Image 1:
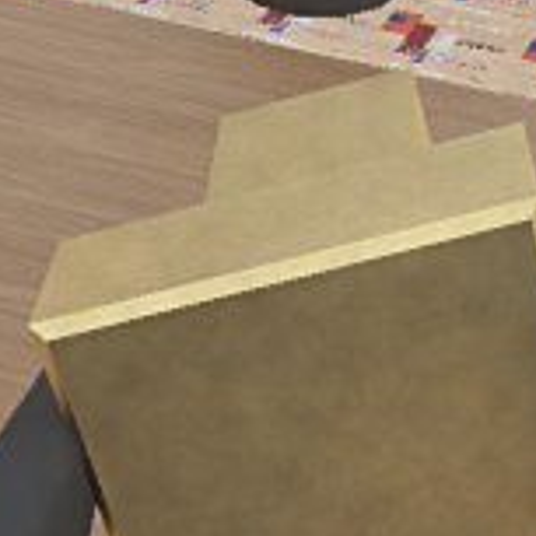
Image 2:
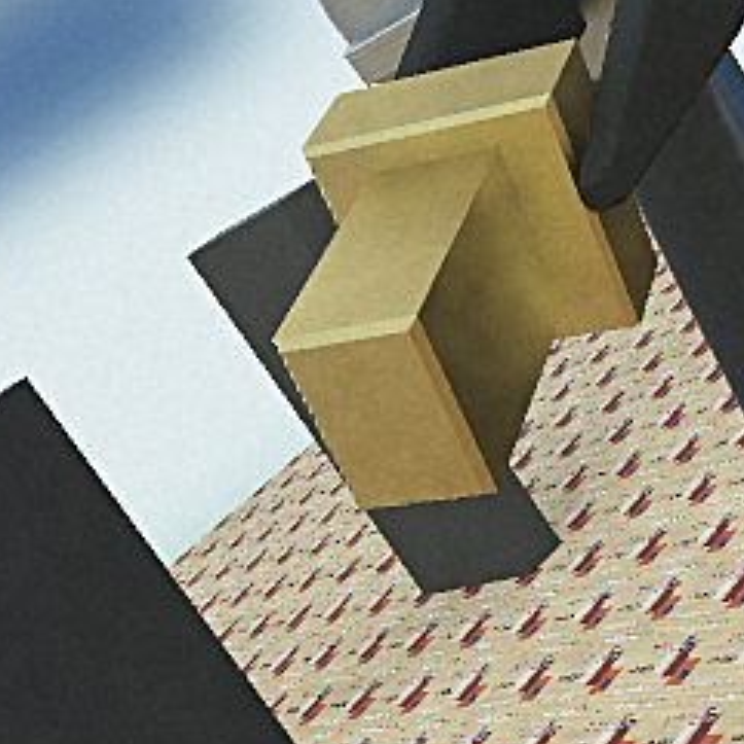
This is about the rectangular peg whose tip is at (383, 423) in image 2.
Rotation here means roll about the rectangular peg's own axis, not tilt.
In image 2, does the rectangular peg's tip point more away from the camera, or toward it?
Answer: toward
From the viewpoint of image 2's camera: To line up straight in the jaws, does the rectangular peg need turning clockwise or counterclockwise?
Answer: counterclockwise
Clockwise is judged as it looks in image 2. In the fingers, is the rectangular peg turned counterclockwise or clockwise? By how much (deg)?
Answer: clockwise, 15 deg
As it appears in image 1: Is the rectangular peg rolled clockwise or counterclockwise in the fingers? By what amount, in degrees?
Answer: counterclockwise, 15 deg
